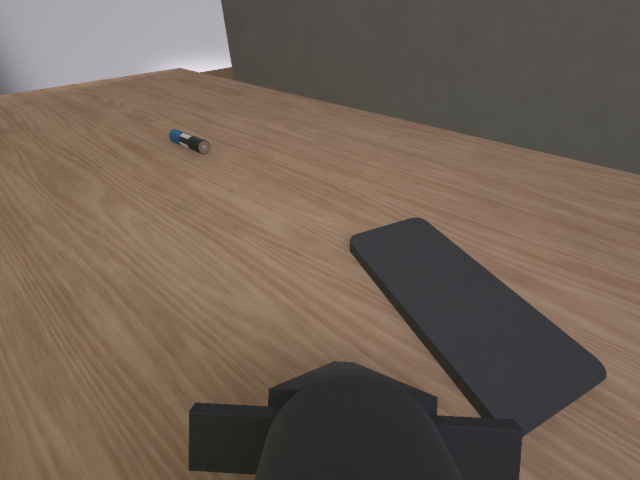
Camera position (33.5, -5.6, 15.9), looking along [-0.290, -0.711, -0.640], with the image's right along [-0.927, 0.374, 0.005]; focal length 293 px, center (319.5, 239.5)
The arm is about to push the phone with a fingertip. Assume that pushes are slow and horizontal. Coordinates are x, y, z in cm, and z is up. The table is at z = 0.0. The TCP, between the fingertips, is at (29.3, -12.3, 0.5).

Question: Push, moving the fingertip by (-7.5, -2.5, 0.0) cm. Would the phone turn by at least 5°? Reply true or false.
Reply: true

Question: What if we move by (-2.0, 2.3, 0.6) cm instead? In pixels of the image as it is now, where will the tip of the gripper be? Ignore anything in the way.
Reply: (401, 387)
